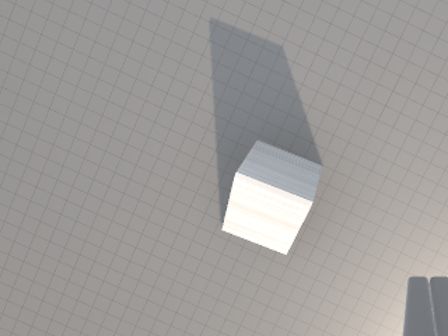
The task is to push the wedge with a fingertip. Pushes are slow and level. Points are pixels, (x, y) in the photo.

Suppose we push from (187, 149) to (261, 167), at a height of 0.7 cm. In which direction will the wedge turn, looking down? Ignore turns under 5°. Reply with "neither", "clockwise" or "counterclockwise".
clockwise
